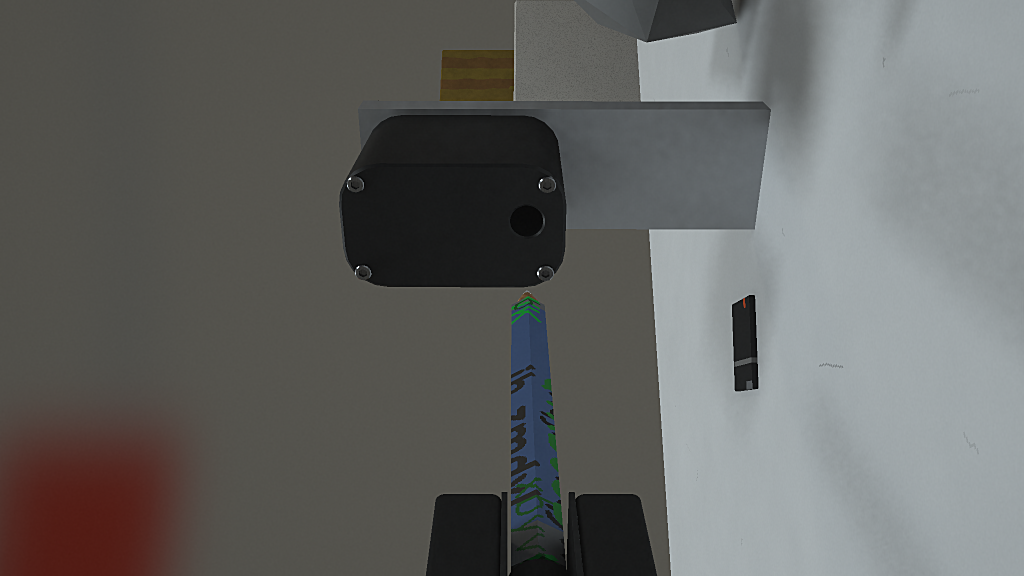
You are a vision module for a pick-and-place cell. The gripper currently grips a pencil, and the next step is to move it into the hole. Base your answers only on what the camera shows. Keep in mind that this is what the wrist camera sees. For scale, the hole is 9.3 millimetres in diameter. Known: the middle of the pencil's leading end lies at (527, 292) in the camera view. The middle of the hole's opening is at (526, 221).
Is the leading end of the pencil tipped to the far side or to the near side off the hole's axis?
far side
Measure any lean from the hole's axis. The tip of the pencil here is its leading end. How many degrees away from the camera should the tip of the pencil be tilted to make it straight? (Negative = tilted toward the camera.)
-3°
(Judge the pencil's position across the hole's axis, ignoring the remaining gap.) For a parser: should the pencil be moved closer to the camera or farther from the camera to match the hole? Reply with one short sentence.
It should be moved closer to the camera.
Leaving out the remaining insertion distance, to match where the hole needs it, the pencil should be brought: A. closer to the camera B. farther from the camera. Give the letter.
A
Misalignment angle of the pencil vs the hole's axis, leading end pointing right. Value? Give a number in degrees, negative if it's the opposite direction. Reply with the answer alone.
-1
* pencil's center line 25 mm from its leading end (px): (528, 339)
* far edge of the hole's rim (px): (526, 237)
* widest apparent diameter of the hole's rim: 33 px
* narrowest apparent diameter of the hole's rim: 31 px
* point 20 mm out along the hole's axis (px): (527, 250)
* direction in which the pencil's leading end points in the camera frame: [0.00, -0.40, 0.91]
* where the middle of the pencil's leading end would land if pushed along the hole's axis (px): (526, 230)
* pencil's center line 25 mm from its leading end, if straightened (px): (527, 344)
